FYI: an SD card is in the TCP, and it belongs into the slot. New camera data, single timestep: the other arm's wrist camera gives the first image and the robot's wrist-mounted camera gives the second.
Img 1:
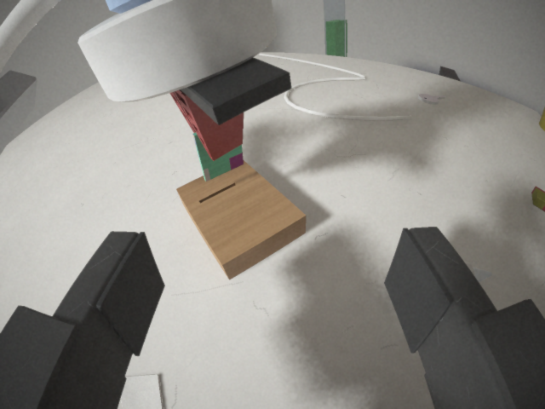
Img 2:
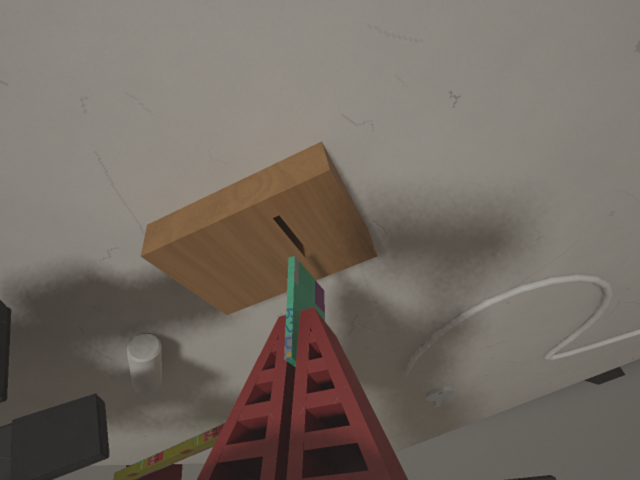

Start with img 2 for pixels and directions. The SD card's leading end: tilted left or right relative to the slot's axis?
right
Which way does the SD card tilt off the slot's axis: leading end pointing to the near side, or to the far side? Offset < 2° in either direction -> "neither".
near side
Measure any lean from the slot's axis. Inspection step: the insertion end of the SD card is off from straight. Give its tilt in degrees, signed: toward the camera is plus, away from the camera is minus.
4°
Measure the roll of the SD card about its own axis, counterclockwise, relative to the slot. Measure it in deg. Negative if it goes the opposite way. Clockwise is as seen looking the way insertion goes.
-1
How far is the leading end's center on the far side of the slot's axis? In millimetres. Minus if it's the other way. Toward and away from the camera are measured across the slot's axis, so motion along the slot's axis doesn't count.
6.7
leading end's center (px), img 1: (224, 172)
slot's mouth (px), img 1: (218, 192)
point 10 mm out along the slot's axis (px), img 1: (213, 179)
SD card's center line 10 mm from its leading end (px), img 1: (222, 158)
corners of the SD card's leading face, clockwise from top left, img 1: (204, 179), (241, 162), (243, 164), (206, 182)
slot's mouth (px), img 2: (293, 238)
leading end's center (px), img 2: (307, 274)
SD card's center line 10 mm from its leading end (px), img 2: (307, 301)
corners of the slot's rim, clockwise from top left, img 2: (272, 218), (279, 215), (311, 255), (305, 257)
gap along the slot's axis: 11.2 mm
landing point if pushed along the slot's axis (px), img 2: (303, 249)
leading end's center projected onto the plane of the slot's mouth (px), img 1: (228, 186)
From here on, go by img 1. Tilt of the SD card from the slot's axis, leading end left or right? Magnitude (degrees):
left, 3°
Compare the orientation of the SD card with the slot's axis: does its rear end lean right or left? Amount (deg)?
right, 3°
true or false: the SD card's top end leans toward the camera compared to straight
true
